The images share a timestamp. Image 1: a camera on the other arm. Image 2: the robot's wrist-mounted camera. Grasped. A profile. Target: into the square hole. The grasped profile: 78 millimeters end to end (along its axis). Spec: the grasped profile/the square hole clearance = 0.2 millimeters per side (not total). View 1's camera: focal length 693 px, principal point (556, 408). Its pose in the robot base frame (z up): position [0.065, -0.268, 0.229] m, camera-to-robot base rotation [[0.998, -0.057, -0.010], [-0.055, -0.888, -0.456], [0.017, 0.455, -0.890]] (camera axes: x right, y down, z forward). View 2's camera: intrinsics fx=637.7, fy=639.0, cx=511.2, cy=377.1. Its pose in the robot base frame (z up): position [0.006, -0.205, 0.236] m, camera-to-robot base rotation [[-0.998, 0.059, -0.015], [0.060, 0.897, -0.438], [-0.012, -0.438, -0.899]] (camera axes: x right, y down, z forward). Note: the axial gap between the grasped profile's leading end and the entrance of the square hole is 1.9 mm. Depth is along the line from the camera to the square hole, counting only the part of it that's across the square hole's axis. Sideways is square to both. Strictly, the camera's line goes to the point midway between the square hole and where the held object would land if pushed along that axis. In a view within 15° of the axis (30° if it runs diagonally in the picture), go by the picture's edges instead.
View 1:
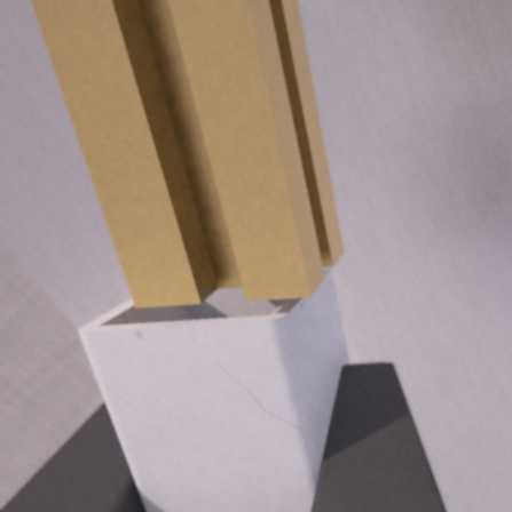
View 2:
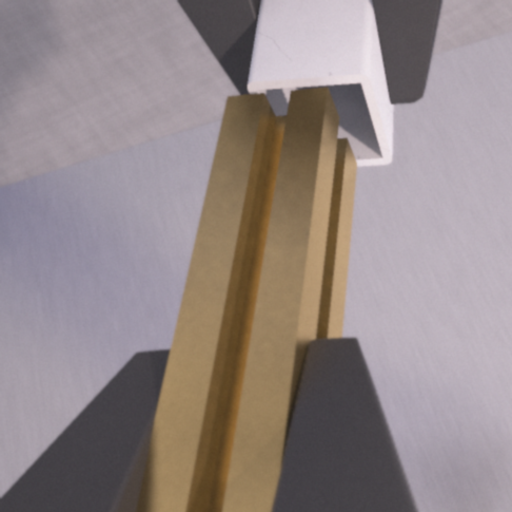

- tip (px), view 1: (250, 277)
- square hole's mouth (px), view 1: (218, 295)
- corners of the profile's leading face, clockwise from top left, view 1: (135, 307), (200, 260), (344, 252), (310, 297)
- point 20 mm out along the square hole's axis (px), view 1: (156, 72)
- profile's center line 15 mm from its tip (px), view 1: (208, 109)
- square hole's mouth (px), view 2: (324, 126)
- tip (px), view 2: (296, 132)
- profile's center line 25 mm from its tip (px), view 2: (277, 261)
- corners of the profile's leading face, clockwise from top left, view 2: (227, 96), (327, 86), (357, 163), (269, 171)
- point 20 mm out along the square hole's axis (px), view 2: (316, 227)
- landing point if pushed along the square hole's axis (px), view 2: (297, 122)
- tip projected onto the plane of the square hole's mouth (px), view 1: (255, 296)
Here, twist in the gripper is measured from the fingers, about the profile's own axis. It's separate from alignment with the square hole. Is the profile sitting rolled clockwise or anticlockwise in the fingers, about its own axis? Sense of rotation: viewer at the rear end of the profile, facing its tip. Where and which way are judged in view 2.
anticlockwise
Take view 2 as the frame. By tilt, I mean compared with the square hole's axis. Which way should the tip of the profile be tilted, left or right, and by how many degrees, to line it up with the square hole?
Left, 2 degrees
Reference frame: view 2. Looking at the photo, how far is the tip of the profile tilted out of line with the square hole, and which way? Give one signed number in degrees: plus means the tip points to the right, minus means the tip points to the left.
2°
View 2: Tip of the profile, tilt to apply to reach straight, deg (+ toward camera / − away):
2°
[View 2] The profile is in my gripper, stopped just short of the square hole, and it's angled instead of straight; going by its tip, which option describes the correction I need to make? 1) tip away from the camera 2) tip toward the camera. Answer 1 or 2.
2
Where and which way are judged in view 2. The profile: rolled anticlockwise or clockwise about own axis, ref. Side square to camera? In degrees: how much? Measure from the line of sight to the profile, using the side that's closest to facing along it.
27° anticlockwise
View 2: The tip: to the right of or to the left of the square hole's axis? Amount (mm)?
4.2 mm left
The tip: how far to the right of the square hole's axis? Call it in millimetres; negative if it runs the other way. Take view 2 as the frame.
-4.2
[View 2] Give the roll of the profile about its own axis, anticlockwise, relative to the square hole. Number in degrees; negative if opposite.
2
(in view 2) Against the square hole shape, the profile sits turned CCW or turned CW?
CCW
